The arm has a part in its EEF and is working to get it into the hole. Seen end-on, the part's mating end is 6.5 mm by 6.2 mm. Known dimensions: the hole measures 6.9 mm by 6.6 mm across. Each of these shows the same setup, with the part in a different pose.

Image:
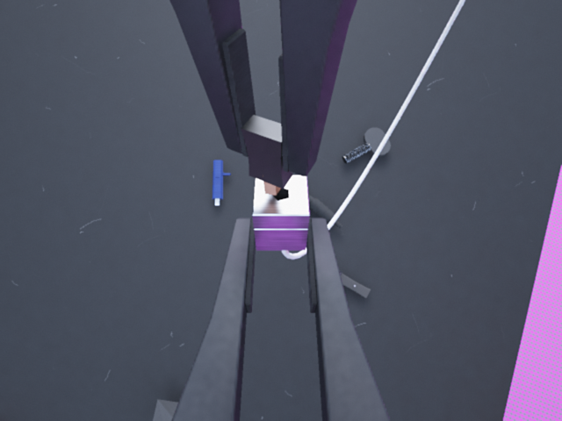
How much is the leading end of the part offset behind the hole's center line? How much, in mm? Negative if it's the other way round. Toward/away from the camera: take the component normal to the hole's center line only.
0
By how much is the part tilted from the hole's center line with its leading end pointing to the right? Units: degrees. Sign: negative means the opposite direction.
2
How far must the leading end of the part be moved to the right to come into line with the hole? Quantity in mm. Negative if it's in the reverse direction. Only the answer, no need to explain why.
3
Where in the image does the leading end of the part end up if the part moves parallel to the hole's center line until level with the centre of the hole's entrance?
(272, 194)

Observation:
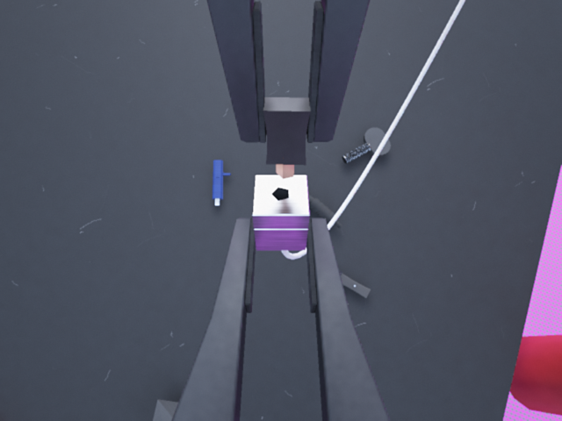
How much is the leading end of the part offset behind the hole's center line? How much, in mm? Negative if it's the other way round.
4
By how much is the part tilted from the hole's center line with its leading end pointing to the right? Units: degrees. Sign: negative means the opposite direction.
0
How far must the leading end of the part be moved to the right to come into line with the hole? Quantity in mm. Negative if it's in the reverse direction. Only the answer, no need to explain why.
-2
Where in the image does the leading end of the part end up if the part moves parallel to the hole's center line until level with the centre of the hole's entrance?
(285, 186)

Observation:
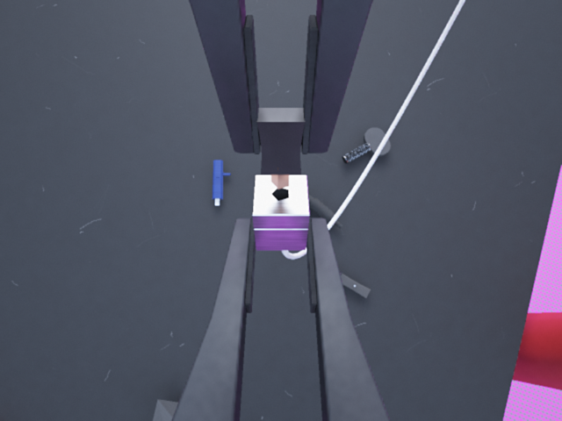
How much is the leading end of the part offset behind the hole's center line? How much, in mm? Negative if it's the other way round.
0
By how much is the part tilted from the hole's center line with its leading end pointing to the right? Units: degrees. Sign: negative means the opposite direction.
0
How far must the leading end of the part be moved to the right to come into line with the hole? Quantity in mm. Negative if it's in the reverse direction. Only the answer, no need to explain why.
0
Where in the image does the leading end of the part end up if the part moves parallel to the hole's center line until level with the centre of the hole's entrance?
(280, 193)

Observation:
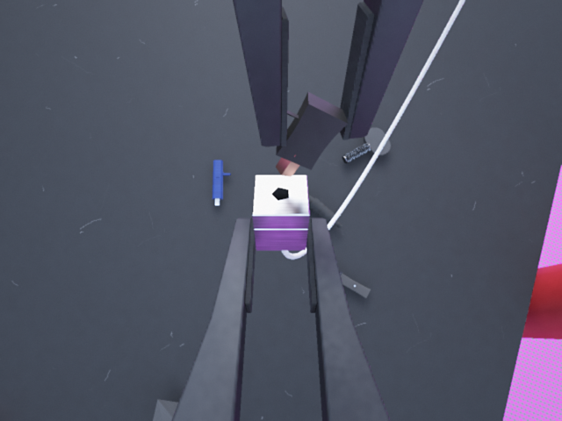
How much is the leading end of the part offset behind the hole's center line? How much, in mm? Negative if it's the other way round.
3
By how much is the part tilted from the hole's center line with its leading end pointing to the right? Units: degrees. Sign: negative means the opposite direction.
-27
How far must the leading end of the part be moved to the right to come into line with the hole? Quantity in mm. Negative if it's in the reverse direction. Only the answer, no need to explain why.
-1
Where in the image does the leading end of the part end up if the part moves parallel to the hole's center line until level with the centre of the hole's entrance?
(283, 187)

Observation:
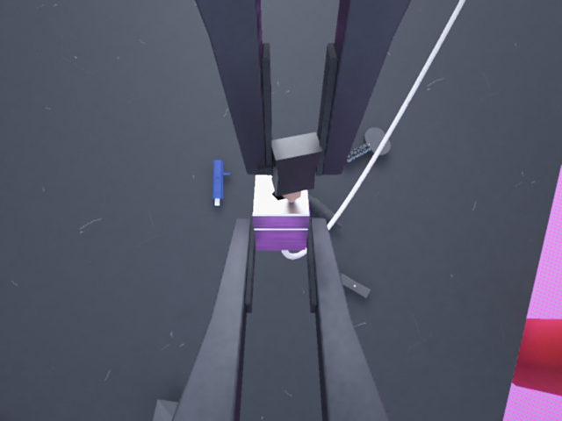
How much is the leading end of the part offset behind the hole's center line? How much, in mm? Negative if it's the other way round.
-2
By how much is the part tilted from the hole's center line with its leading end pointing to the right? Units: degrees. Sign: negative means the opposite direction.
-1
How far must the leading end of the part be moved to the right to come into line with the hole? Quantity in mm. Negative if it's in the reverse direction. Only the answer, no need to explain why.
-4
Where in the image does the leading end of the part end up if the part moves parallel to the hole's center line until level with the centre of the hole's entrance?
(291, 198)

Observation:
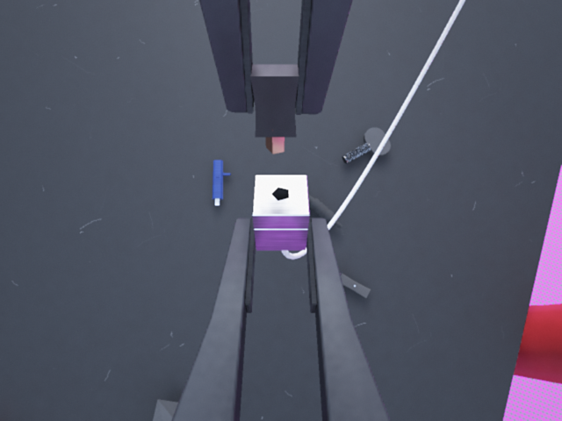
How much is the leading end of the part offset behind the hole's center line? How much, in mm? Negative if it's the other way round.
8
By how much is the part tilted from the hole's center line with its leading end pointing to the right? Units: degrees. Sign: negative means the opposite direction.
0
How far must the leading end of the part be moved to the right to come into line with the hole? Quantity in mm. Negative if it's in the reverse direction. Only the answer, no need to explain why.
2
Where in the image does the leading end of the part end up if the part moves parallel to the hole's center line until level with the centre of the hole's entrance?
(276, 177)

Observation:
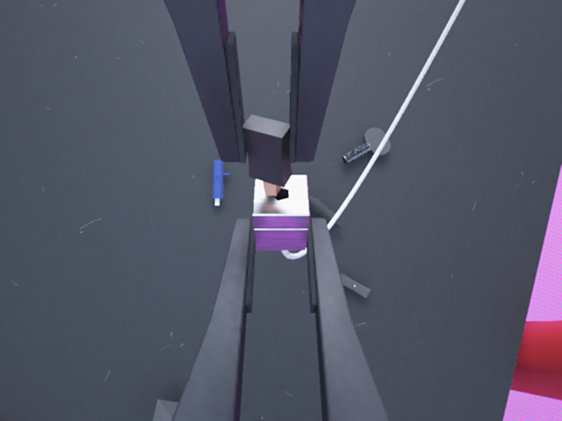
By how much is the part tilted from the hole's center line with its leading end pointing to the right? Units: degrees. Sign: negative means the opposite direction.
2
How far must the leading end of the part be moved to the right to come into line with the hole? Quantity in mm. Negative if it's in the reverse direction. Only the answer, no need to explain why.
3
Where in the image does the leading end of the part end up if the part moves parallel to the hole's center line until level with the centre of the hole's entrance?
(271, 193)

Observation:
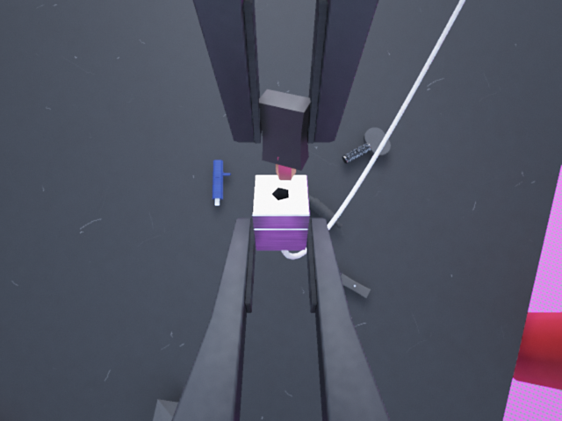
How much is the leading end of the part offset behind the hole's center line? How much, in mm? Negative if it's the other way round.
-2
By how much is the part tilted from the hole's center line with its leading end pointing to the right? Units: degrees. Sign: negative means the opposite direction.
1
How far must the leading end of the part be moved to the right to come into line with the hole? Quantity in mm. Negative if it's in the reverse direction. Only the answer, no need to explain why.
-2
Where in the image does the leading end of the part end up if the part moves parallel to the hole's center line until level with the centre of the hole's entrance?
(285, 197)
